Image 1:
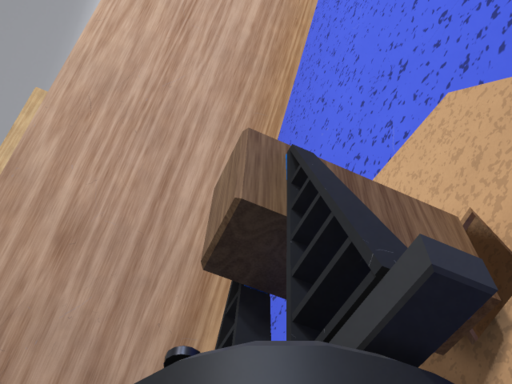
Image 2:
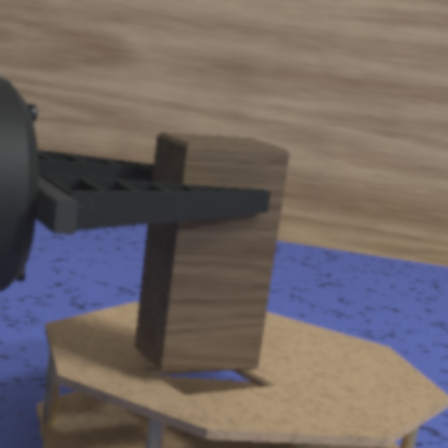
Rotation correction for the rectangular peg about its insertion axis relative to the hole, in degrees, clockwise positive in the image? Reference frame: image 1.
-10

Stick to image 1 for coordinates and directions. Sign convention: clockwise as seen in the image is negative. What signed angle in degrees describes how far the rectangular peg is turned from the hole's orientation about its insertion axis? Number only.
-10

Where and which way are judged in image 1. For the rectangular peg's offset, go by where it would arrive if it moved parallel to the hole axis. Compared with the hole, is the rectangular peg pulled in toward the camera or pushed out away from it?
Pulled in

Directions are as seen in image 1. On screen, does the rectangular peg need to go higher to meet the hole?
Yes

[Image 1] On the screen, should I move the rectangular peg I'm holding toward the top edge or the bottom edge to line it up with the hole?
top

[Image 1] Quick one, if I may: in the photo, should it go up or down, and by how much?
Up, 5.2 mm
